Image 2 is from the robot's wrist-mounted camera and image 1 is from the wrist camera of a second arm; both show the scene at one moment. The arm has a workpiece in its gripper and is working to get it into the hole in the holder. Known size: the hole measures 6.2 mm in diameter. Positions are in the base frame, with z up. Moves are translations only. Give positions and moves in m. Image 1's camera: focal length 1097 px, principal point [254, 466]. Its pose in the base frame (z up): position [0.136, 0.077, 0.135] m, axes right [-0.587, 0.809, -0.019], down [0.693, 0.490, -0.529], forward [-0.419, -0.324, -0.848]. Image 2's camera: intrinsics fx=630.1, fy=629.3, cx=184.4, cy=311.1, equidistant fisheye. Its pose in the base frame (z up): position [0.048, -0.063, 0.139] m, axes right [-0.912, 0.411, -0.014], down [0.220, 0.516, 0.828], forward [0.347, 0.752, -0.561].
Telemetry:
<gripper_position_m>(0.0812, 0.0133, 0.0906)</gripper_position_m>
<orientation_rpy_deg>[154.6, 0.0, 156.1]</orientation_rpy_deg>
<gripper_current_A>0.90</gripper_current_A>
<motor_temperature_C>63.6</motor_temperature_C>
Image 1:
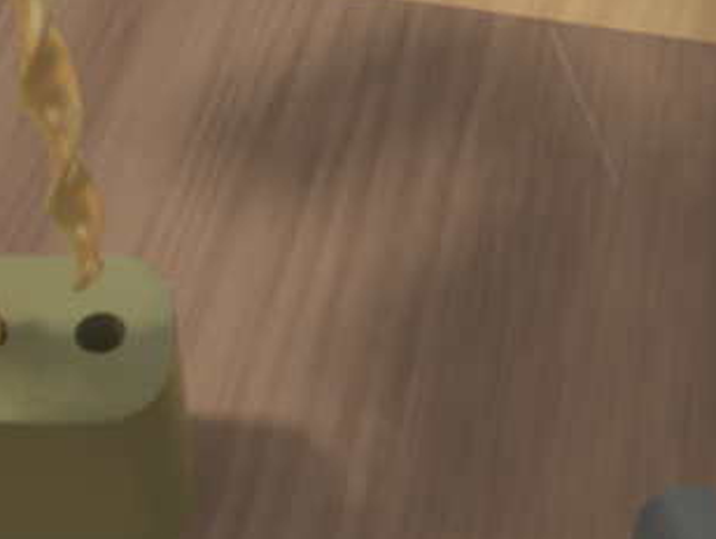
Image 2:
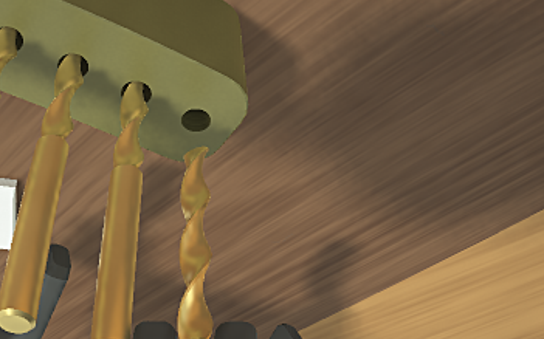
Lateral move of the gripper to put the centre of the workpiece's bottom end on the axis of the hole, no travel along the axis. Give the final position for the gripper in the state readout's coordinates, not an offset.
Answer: (0.0811, 0.0131, 0.0906)
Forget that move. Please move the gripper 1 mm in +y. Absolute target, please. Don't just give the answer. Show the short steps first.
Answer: Now at (0.0812, 0.0133, 0.0906)
Move by (0.0000, 0.0010, 0.0000)
x: 0.0812 + 0.0000 = 0.0812
y: 0.0133 + 0.0010 = 0.0143
z: 0.0906 + 0.0000 = 0.0906
Final answer: (0.0812, 0.0143, 0.0906)
